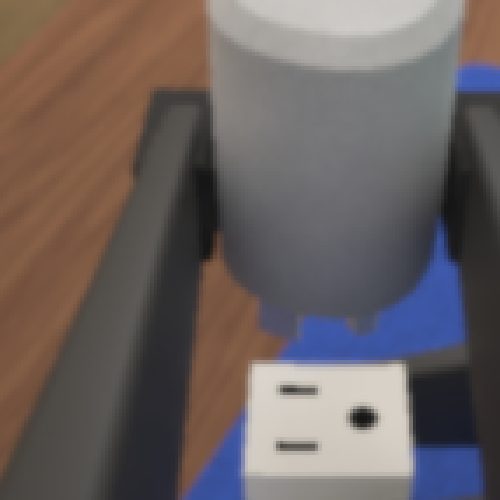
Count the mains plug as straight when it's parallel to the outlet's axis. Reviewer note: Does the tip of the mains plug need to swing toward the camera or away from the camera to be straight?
The tip needs to swing 3° toward the camera.

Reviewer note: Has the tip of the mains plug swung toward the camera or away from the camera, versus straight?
The tip has swung 3° away from the camera.

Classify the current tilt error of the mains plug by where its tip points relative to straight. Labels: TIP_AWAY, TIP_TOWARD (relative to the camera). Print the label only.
TIP_AWAY

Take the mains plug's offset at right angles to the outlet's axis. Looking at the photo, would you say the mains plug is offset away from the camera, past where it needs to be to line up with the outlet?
Yes

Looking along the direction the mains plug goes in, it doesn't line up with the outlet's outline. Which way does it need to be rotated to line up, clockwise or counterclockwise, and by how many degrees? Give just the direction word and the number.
counterclockwise 21

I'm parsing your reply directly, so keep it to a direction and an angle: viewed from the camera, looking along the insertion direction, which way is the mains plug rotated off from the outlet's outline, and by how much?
clockwise 21°

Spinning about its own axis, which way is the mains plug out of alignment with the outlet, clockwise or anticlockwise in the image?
It's out clockwise.
